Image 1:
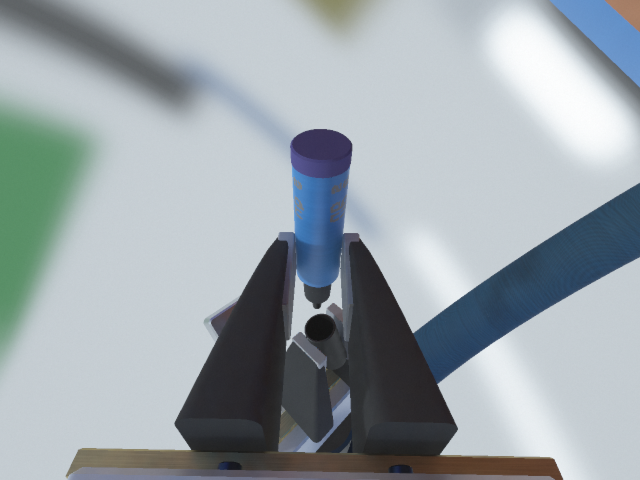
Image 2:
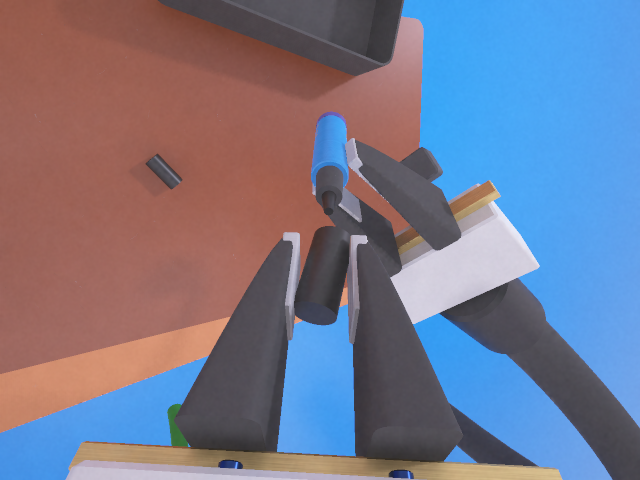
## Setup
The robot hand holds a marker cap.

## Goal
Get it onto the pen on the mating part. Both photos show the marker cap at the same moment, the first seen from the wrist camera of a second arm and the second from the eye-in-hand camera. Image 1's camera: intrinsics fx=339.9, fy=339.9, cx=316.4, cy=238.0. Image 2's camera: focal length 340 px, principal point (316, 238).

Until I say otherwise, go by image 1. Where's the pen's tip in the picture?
(316, 305)

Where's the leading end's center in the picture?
(319, 327)

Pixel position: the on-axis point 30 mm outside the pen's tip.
(316, 335)

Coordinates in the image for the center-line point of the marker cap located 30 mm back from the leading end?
(331, 353)

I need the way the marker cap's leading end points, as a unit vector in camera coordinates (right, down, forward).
[-0.23, -0.66, -0.71]

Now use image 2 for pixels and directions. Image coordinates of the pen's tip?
(328, 211)

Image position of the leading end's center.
(333, 239)

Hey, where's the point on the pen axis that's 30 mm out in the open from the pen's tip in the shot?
(326, 262)

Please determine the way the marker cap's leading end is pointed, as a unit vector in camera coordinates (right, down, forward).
[0.23, -0.75, 0.62]

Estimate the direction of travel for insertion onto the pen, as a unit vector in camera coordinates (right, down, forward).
[0.05, -0.65, 0.75]

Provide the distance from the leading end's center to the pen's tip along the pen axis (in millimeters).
12.0 mm

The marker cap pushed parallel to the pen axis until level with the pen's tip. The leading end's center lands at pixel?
(333, 220)

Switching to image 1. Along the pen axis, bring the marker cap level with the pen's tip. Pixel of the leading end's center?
(320, 314)

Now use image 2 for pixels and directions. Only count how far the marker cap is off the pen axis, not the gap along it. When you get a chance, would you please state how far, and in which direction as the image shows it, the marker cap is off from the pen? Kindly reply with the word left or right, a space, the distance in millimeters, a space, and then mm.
right 2.3 mm

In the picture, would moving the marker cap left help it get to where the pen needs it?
Yes

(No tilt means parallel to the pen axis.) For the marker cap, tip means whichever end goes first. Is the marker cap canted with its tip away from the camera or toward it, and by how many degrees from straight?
Tip toward the camera, 10°

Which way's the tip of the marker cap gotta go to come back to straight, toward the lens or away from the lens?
Away

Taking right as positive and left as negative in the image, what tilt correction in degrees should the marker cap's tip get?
-11°

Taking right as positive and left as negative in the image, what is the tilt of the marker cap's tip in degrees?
11°

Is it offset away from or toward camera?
Away

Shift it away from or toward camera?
Toward
